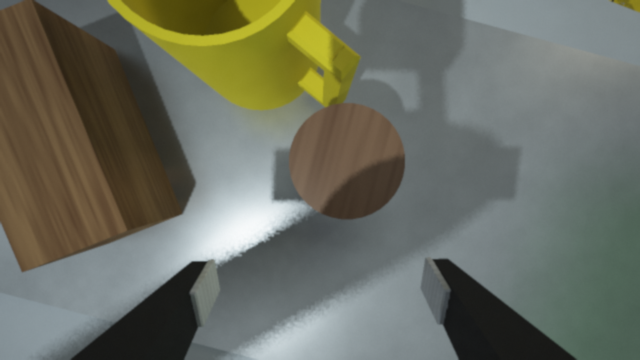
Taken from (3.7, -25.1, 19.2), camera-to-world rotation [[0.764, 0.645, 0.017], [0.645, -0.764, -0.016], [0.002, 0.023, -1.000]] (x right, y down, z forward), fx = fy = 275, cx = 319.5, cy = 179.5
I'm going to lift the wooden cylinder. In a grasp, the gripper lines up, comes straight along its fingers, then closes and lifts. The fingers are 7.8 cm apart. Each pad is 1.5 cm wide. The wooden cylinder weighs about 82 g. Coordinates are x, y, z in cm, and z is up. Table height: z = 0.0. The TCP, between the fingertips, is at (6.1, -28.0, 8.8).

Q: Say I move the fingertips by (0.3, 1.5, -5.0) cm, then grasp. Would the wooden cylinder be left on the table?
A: Yes.

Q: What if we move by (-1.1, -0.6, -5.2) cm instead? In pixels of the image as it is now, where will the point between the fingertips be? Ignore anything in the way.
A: (298, 235)

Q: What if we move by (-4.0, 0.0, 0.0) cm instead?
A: (239, 206)
